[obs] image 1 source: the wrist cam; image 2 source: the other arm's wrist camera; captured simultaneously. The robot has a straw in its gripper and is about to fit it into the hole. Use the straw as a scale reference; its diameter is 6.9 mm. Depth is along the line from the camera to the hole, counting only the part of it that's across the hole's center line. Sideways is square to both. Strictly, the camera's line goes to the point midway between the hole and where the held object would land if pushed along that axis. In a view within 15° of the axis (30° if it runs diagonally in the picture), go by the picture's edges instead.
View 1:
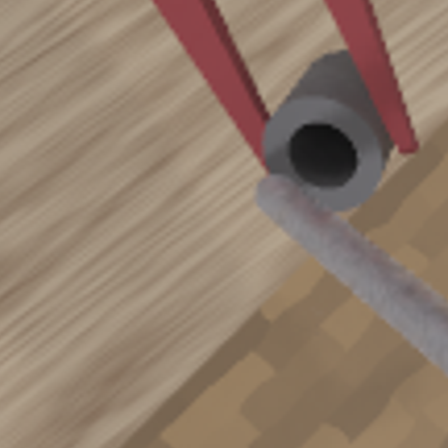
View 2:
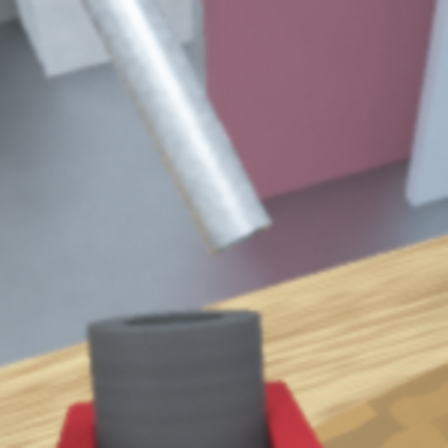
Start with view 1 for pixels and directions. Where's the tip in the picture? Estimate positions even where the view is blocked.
(278, 197)

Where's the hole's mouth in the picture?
(323, 156)

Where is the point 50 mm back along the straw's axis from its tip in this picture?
(387, 286)

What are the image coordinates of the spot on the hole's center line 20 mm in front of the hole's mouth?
(303, 191)

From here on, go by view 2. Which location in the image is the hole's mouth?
(173, 319)

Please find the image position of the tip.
(240, 239)

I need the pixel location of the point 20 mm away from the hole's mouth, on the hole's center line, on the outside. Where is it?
(158, 115)

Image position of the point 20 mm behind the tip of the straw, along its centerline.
(150, 62)

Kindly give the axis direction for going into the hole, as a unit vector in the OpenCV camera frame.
[0.07, 0.98, 0.21]

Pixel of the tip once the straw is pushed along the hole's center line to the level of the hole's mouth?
(245, 312)

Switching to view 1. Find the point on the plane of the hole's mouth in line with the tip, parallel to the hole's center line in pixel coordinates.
(286, 183)

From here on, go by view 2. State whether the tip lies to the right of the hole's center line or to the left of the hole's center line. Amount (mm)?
Right, 7 mm

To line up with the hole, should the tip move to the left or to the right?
Left

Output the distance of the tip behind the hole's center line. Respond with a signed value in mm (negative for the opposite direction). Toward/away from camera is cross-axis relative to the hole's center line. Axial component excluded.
+2

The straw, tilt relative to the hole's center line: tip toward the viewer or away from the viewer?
Toward
